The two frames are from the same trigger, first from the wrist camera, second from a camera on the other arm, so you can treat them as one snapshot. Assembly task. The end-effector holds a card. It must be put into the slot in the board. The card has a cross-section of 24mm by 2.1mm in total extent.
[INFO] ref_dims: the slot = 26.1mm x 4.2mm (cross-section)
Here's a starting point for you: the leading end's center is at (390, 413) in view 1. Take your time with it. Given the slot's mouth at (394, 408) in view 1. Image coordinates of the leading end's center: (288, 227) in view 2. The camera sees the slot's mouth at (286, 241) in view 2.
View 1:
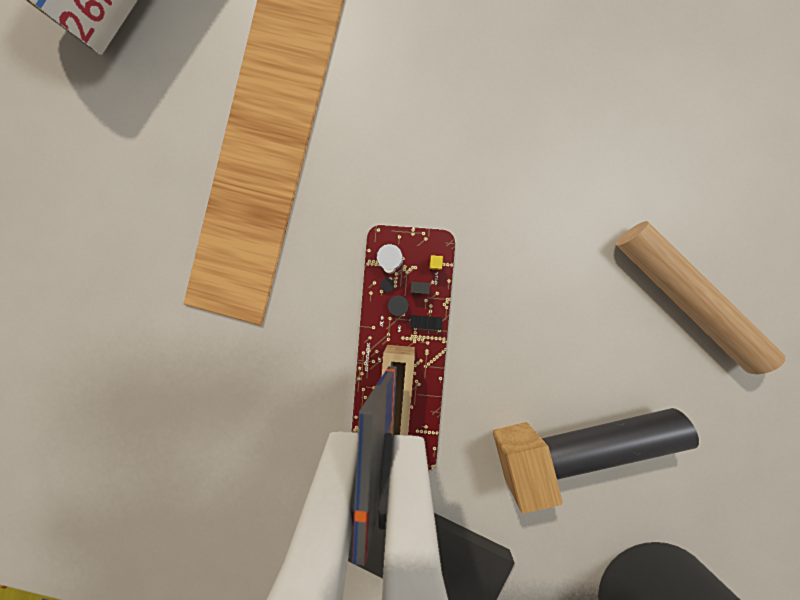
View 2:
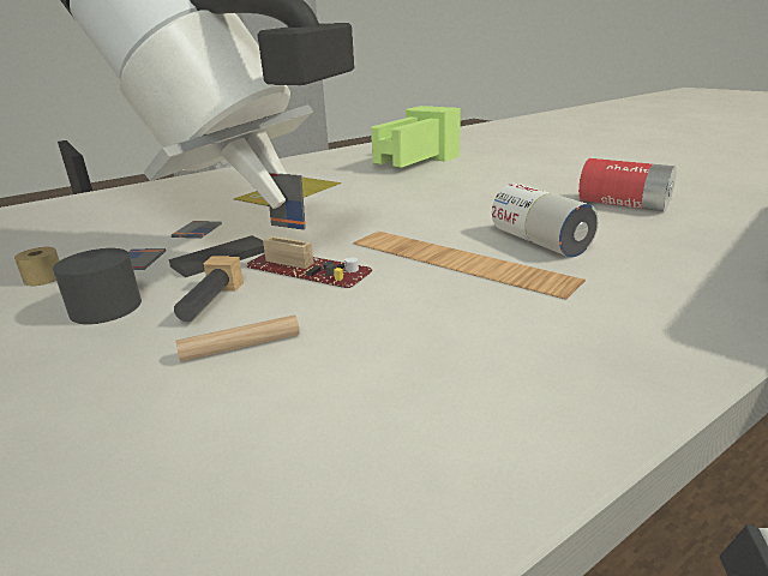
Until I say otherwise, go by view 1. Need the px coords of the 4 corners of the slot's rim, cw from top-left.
(390, 361), (405, 362), (398, 455), (383, 453)

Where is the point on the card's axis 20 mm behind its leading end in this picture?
(375, 452)

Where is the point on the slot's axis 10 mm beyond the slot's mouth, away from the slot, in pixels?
(392, 422)

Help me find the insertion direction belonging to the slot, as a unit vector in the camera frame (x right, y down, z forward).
[0.05, -0.02, 1.00]

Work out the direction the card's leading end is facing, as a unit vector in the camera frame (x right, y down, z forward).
[0.11, -0.02, 0.99]

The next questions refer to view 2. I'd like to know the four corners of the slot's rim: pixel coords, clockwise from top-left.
(268, 239), (272, 237), (306, 243), (302, 245)

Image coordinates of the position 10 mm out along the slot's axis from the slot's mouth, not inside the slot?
(284, 226)

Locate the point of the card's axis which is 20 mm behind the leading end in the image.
(285, 194)

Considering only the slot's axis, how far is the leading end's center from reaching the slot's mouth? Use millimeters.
9.2 mm

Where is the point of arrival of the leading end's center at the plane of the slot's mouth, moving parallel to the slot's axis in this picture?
(290, 241)

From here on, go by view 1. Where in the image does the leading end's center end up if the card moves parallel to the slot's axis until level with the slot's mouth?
(392, 401)

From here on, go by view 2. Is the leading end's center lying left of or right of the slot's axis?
right

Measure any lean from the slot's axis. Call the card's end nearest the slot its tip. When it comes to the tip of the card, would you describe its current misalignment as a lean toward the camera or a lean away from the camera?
Toward

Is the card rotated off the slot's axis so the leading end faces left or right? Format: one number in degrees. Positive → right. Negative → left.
-2
